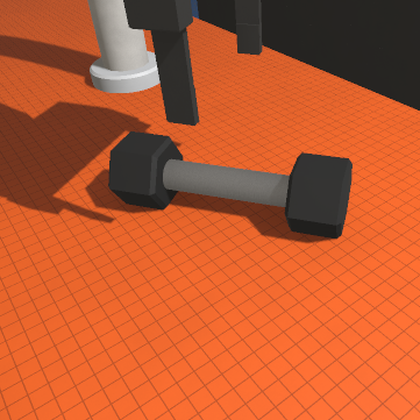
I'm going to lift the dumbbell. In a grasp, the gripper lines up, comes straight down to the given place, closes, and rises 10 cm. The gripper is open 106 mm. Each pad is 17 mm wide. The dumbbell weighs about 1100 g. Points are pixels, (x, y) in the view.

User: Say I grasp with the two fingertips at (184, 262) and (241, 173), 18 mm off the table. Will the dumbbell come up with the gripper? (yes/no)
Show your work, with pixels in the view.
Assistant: Way in: clear.
The fingers overlap it by 19 mm from their tips.
Width at the pads: 23 mm
Once gripped, the pads press on it head-on.
Weight: about 1100 g
Center of mass: (229, 182), 1 mm horizontally from the middle of where it's gripped
The pads can hold that.
Answer: yes
